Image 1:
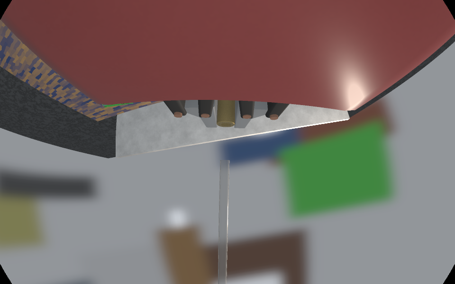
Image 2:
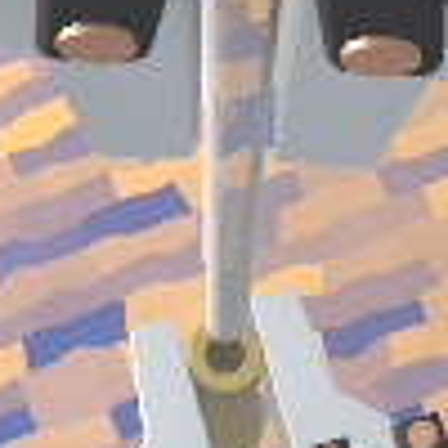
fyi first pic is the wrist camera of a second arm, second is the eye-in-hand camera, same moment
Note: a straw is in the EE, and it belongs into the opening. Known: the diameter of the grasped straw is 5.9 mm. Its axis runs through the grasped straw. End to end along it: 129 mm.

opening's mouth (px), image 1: [225, 124]
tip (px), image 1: [224, 160]
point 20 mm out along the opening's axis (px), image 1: [224, 155]
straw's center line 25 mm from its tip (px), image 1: [223, 200]
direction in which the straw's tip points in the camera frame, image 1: [0.02, -0.98, 0.21]
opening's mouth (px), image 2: [225, 354]
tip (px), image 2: [226, 321]
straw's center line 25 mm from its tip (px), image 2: [228, 278]
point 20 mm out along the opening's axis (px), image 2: [226, 326]
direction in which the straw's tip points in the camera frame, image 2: [-0.04, 0.23, 0.97]
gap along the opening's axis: 23.3 mm
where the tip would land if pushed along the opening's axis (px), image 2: [225, 354]
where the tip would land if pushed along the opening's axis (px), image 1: [225, 124]

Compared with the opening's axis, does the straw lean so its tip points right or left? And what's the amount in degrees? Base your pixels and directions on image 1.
0°
